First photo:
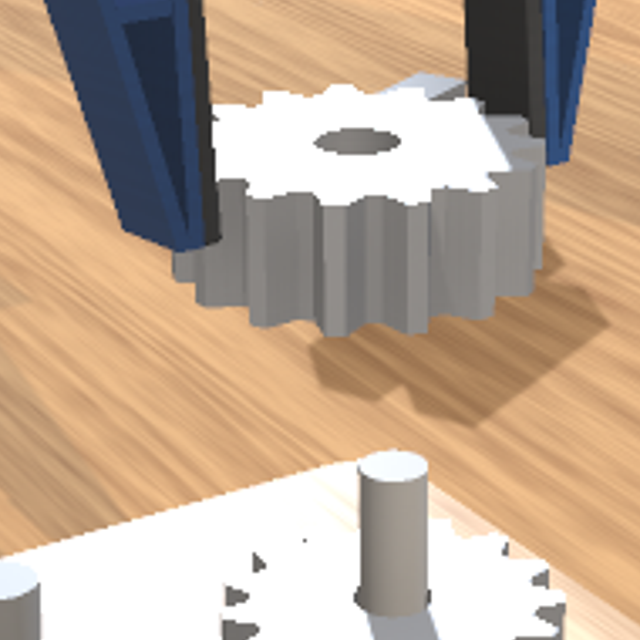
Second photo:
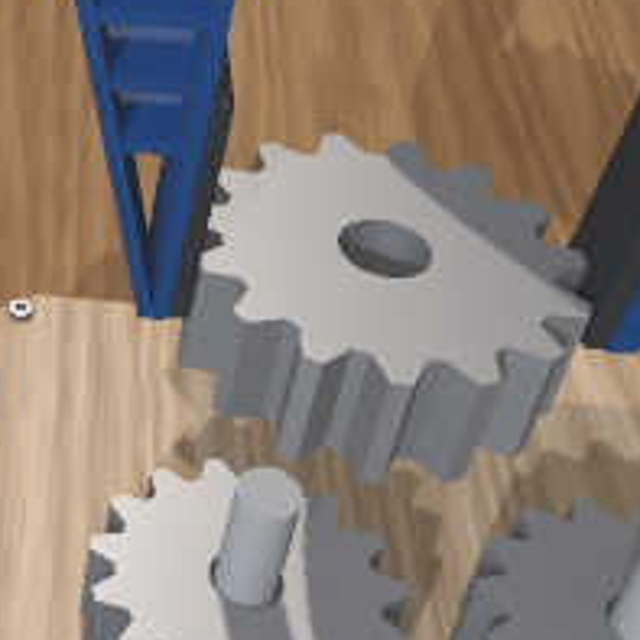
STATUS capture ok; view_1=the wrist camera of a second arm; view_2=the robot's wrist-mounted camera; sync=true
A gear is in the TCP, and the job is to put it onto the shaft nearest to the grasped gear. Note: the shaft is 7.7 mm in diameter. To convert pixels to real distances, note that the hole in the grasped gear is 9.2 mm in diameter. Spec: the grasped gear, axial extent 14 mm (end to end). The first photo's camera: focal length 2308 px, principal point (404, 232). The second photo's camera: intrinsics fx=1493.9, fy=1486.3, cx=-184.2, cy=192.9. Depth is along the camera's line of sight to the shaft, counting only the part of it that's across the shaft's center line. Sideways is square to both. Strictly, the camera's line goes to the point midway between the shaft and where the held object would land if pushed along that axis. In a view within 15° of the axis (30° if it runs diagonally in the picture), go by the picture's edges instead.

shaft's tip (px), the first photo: (393, 465)
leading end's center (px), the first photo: (357, 264)
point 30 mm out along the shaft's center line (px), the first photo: (395, 211)
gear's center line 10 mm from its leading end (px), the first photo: (357, 175)
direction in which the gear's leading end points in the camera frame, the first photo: [-0.01, 0.94, 0.35]
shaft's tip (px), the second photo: (269, 492)
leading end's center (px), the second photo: (356, 344)
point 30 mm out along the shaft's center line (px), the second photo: (318, 307)
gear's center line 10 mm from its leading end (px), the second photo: (376, 275)
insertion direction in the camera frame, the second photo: [0.02, 0.78, 0.63]
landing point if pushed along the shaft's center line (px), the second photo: (311, 495)
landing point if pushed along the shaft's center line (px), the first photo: (357, 477)
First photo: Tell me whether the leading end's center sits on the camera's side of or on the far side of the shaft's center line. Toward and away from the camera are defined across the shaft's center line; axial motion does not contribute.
camera's side
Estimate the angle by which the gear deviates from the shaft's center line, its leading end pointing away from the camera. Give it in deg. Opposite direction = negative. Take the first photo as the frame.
0
